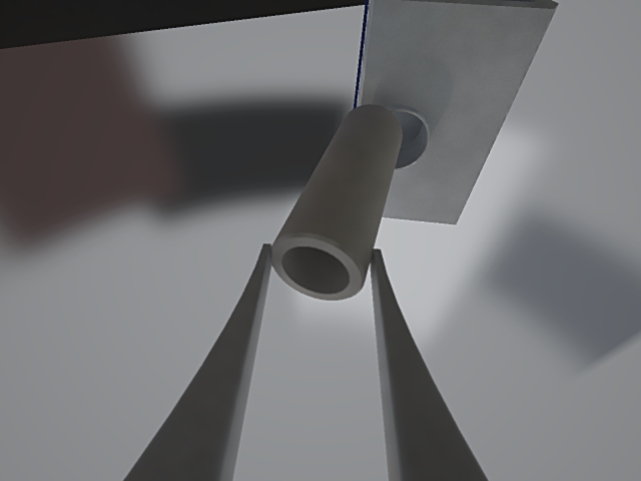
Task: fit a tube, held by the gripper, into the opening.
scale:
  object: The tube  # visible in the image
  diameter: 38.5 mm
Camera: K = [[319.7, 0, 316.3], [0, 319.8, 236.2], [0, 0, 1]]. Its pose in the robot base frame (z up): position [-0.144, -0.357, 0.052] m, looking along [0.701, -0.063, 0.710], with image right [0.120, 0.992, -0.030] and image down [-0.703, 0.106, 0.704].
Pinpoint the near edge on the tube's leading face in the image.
(367, 104)
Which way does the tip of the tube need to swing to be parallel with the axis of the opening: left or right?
Left
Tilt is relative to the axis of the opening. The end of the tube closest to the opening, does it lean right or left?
It leans right.
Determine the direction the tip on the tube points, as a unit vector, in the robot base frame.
[0.98, 0.19, -0.01]
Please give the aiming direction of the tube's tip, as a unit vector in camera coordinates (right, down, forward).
[0.30, -0.68, 0.67]
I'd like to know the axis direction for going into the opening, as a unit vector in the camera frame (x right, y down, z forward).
[0.12, -0.70, 0.70]
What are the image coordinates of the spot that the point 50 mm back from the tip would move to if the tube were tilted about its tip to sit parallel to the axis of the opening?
(370, 183)
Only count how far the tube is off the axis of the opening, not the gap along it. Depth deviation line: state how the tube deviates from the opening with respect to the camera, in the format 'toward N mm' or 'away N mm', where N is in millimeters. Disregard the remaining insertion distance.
toward 9.6 mm
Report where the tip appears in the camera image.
(370, 135)
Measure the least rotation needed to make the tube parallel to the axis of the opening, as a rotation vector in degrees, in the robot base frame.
[0, -1, -11]
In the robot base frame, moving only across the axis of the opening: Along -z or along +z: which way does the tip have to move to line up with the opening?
+z
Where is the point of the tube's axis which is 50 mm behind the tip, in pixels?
(351, 181)
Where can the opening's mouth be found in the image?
(395, 142)
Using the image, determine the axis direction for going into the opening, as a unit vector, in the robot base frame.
[1.00, 0.00, 0.00]
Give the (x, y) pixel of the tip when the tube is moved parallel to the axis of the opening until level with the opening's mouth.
(370, 131)
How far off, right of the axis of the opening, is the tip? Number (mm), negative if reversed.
-15.0
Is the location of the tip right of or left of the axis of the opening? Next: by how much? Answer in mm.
Left, 15.0 mm
